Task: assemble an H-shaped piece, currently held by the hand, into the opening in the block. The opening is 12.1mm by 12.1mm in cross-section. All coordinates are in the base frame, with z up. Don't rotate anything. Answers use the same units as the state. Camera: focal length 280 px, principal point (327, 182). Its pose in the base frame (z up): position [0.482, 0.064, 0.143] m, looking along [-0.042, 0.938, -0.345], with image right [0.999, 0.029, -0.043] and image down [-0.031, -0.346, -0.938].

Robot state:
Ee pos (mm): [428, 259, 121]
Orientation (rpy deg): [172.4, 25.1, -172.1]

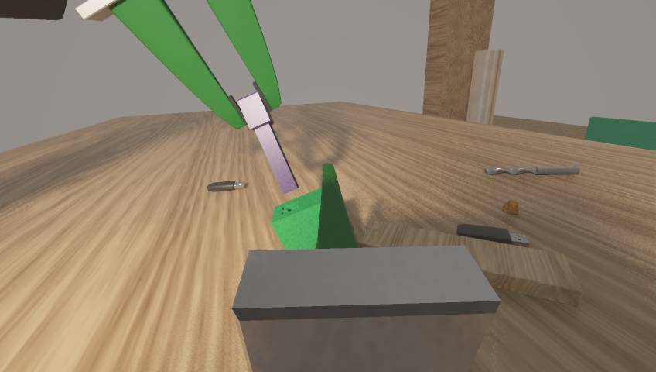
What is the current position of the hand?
[428, 259, 121]
